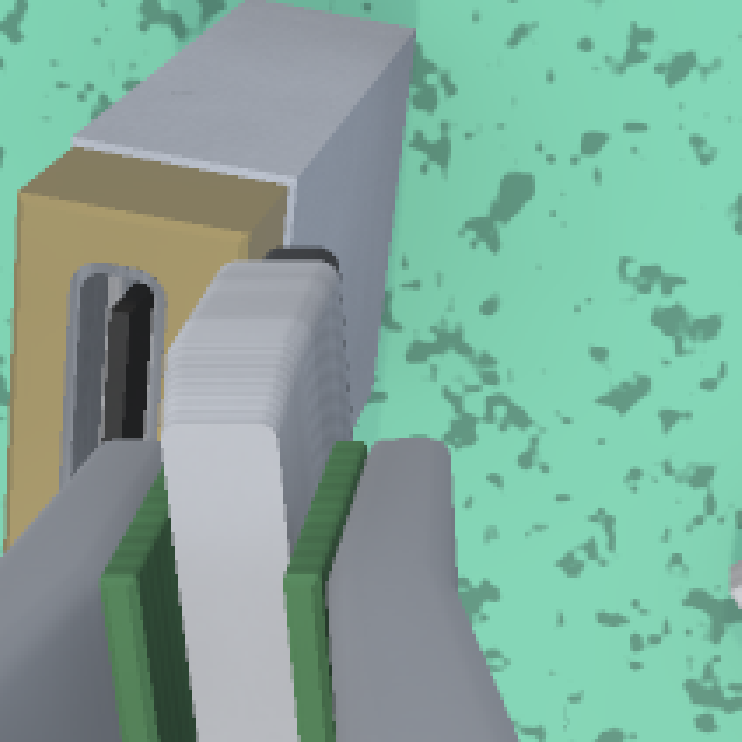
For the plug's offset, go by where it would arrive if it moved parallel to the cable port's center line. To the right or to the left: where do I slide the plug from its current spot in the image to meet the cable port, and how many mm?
To the left, 22.1 mm
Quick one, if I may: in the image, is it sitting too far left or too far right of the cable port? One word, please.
right
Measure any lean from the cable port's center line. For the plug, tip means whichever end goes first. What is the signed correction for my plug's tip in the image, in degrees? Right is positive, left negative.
3°
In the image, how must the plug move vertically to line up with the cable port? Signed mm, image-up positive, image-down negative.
-8.1 mm
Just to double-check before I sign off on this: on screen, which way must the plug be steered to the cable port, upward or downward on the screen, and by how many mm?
Downward, 8.1 mm
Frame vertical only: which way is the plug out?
Toward the top
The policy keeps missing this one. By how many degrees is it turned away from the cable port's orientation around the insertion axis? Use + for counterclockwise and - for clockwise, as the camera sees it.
10°
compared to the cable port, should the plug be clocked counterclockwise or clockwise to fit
clockwise
